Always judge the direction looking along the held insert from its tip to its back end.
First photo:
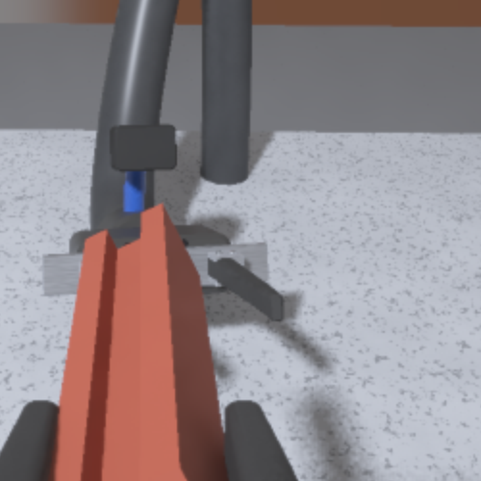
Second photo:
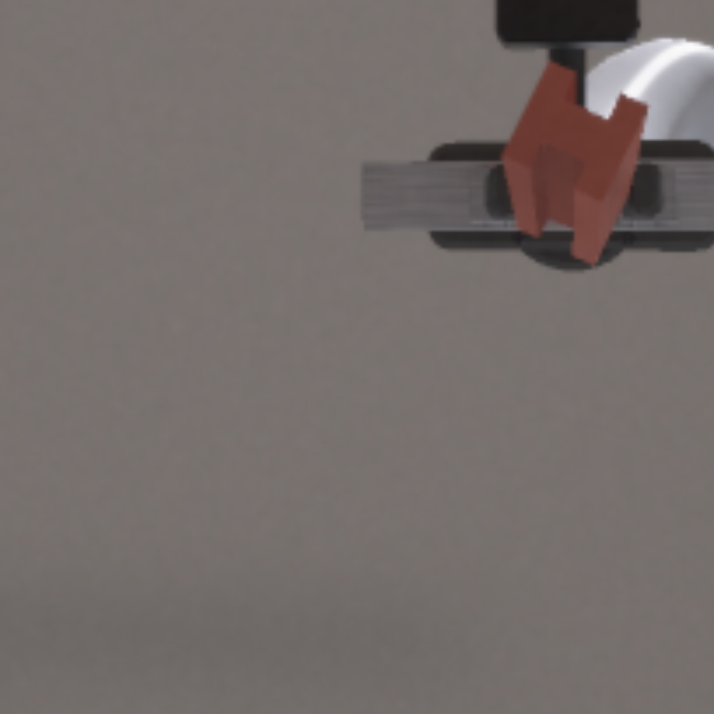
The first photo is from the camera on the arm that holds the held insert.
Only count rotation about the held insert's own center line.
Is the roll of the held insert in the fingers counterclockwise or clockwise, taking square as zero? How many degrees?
Clockwise, 26 deg
